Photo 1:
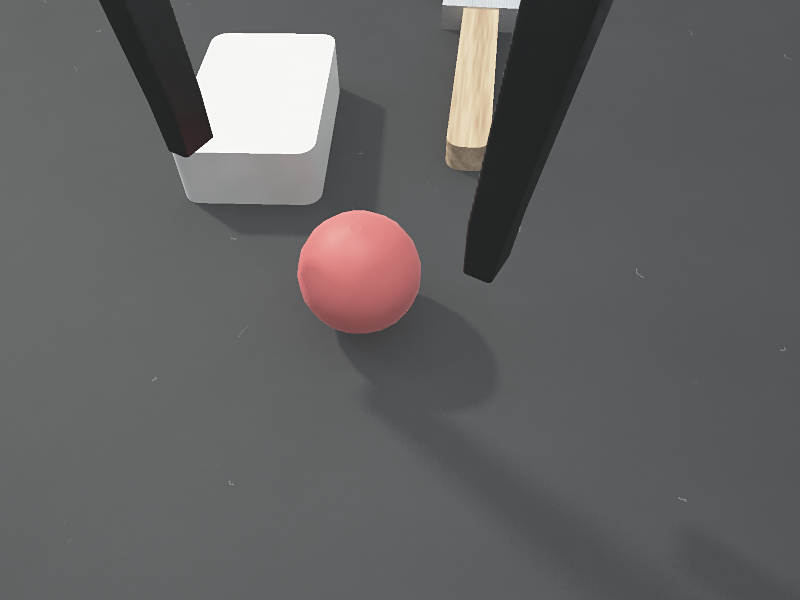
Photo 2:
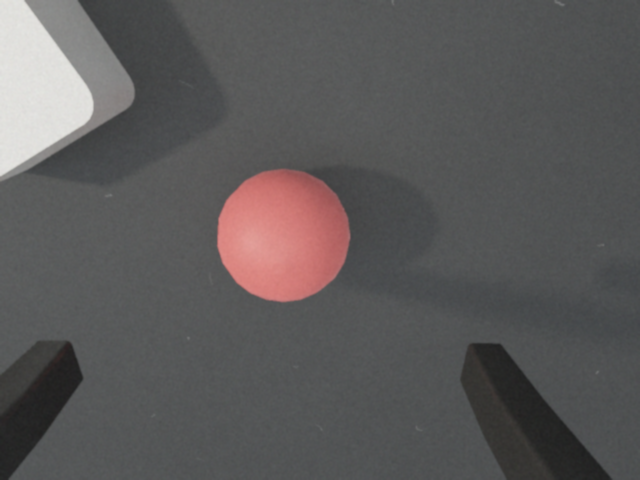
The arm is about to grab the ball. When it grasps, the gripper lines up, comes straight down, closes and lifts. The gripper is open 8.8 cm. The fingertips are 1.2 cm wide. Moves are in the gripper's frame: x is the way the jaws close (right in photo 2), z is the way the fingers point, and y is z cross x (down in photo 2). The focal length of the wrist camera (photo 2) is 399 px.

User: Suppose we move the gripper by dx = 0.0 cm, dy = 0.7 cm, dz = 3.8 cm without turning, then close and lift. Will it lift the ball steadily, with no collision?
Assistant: No

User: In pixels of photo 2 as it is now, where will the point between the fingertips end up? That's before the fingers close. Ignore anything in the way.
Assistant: [285, 292]

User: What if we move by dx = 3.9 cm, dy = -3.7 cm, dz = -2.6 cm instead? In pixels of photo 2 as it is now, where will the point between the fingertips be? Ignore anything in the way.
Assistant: [542, 296]

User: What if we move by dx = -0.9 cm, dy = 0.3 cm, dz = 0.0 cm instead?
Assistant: [232, 371]

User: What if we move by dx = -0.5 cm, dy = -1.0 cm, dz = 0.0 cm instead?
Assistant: [245, 326]

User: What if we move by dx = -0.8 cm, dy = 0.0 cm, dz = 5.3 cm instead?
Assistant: [265, 252]

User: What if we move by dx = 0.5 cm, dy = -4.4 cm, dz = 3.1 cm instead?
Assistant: [297, 140]

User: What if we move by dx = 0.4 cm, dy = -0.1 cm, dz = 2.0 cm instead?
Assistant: [292, 308]
